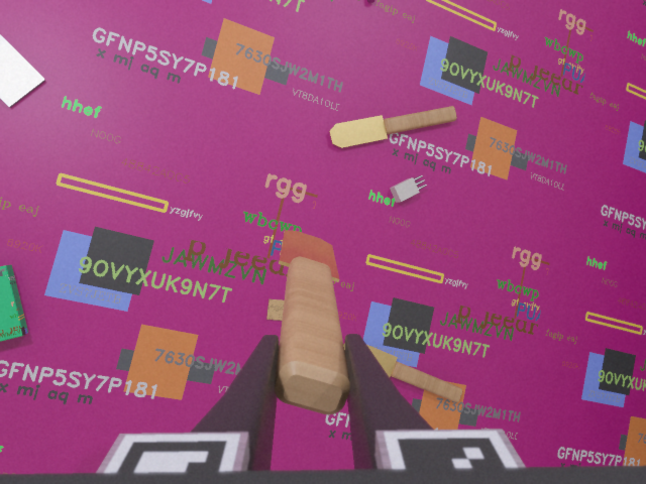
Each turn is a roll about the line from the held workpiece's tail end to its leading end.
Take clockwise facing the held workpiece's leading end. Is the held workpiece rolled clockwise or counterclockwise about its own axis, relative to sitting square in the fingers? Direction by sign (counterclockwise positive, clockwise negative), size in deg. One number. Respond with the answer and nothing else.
18.6
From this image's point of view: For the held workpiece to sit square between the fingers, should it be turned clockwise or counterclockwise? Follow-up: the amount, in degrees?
counterclockwise, 18.6°
